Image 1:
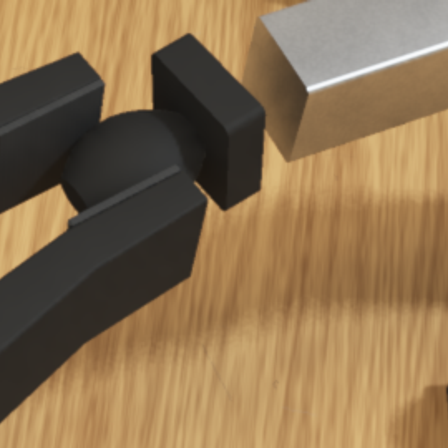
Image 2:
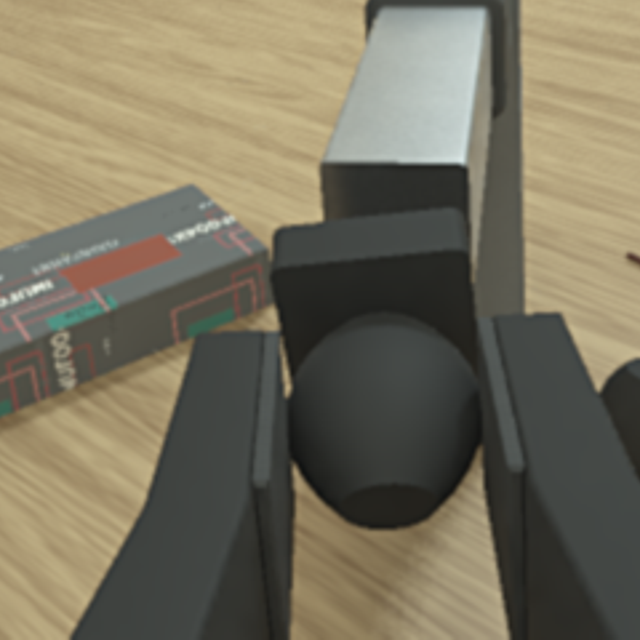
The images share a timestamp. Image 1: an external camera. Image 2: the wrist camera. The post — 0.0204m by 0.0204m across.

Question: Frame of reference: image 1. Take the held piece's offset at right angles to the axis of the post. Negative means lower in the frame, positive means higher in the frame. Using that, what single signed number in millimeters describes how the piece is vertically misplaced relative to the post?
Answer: -1 mm
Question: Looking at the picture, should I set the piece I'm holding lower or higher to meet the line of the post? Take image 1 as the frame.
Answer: higher
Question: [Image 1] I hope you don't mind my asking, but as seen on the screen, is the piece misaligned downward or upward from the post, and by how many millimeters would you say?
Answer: Downward, 1 mm
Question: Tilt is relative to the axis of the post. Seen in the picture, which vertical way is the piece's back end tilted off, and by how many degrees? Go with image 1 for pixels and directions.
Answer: Down, 12°
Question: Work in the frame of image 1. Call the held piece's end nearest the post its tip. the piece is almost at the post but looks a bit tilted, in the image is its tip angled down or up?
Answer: its tip is angled up.
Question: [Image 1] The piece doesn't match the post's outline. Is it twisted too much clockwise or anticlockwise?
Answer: anticlockwise
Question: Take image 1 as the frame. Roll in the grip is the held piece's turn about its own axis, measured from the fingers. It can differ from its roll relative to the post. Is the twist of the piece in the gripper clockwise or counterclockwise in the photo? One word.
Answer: counterclockwise
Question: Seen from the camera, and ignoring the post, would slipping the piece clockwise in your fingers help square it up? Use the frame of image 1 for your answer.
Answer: Yes
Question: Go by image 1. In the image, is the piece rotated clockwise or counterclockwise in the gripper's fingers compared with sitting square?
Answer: counterclockwise
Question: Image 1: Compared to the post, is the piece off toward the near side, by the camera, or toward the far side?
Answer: Toward the far side, 5 mm.
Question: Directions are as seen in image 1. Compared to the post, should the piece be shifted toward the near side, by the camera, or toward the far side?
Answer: Toward the near side, 5 mm.
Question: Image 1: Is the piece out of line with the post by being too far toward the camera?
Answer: No
